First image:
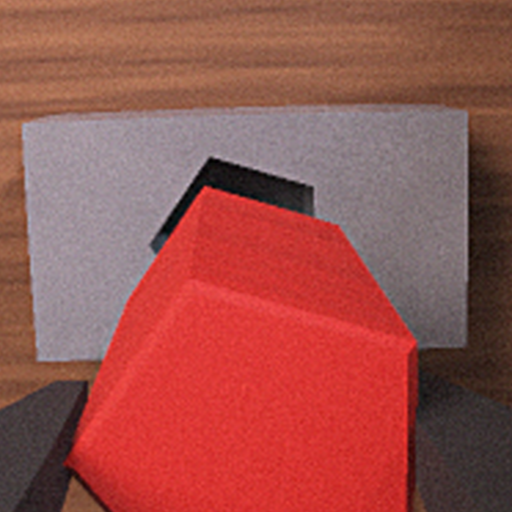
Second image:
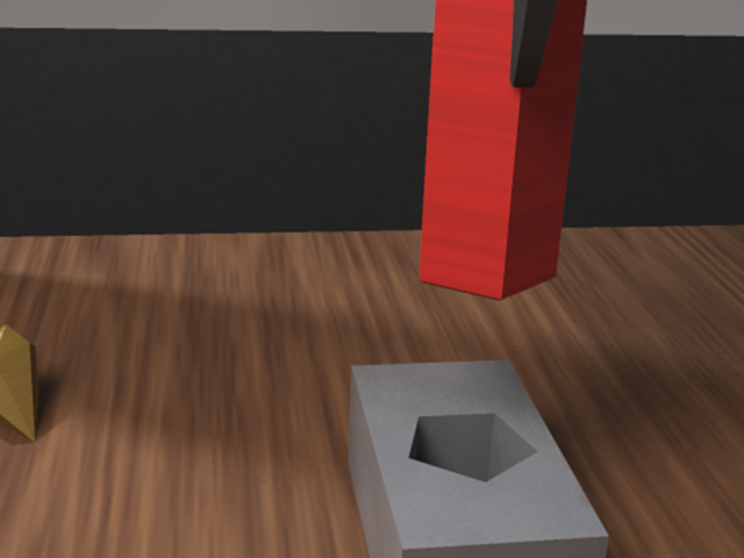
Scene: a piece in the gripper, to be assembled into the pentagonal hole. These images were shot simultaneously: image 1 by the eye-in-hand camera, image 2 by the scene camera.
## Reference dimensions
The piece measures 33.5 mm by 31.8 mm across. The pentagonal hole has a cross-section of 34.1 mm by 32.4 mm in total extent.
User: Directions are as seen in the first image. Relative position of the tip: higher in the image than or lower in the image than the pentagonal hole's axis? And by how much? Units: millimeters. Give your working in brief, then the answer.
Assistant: Tip at (244, 294), pentagonal hole at (240, 242)
Gap along the axis ≈ 48.1 mm
Pushed straight in, it lands at (240, 241)
Its miss has a component of 1.2 px toward the top of the picture
Scale that way ≈ 5.04 px/mm
Offset = 1.2 / 5.04 = 0.2 mm
Answer: Higher, 0.2 mm
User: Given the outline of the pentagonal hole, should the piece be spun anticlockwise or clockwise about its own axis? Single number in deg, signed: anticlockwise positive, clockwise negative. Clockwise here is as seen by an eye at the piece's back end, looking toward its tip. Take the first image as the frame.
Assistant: 0
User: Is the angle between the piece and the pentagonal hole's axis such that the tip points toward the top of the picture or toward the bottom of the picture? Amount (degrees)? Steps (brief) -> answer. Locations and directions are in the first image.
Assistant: Tip at (244, 294)
50 mm back along its center line: (252, 395)
If it were straight, that would be at (252, 395)
The difference has a component of 0.2 px toward the top of the picture
At about 8.94 px/mm, that's 0.2 / 8.94 = 0.0 mm
Its back end leans asin(0.0 / 50) = 0° that way
Answer: 0°
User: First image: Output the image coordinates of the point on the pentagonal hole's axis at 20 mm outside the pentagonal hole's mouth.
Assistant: (242, 261)
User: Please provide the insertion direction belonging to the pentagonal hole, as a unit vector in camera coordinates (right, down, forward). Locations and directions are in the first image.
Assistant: [-0.06, -0.22, 0.97]
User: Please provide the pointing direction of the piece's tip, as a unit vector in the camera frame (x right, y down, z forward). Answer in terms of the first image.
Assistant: [-0.06, -0.22, 0.97]
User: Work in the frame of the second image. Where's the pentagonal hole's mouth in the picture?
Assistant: (468, 443)
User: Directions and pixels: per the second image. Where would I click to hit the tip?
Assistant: (482, 273)
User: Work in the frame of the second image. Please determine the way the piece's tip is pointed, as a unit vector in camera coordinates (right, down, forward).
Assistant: [-0.04, 0.92, 0.39]
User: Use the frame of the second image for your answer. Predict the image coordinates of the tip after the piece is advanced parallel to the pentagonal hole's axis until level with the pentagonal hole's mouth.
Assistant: (467, 443)
